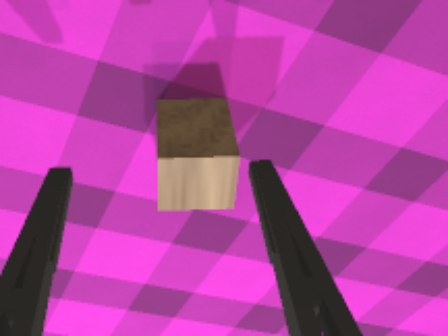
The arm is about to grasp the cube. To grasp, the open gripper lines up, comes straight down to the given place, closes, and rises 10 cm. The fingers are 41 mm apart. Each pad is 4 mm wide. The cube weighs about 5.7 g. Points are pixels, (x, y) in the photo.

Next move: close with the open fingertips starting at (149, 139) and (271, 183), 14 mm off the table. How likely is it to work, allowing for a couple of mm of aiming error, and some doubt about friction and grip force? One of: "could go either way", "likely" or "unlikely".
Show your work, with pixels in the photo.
Way in: clear.
The fingers overlap it by 7 mm from their tips.
Width at the pads: 25 mm
Once gripped, the pads press on it about 20° from head-on.
Weight: about 5.7 g
Center of mass: (193, 152), 3 mm horizontally from the middle of where it's gripped
The pads can hold that.
Answer: likely
